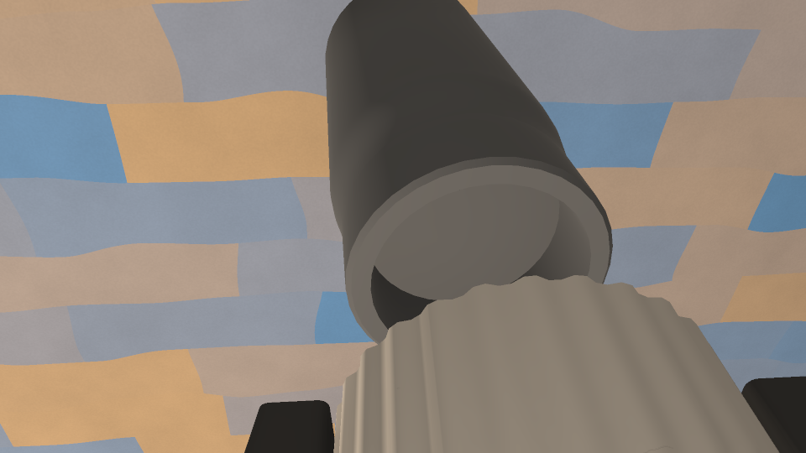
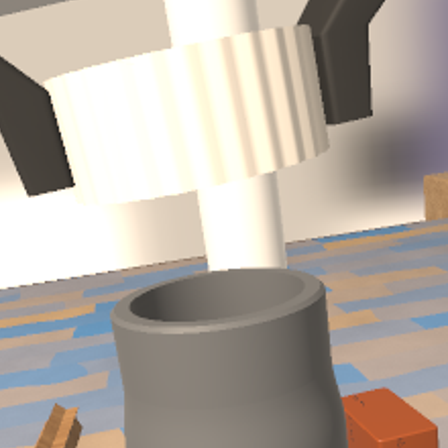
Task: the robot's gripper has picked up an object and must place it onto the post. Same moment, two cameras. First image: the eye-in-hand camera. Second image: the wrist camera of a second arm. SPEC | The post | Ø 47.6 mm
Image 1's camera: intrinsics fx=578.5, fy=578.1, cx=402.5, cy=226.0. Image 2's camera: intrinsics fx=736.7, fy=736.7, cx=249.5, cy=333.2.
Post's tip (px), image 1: (481, 279)
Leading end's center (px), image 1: (524, 419)
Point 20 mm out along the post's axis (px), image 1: (513, 367)
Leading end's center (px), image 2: (203, 172)
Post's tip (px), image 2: (217, 293)
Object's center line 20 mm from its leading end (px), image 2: (180, 71)
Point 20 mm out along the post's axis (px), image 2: (204, 203)
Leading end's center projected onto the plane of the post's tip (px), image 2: (220, 297)
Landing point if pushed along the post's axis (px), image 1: (480, 293)

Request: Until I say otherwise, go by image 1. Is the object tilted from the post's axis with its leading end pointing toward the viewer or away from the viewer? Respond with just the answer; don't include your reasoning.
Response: Away

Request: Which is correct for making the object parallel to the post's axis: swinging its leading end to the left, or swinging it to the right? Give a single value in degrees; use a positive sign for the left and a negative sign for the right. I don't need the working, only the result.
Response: 4

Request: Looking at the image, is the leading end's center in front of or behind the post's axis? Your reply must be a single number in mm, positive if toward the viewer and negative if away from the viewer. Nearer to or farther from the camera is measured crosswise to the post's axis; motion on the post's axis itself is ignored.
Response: -2.9

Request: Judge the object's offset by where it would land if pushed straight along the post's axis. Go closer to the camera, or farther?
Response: Closer.

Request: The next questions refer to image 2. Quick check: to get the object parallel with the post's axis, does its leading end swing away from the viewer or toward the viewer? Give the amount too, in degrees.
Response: 0 degrees
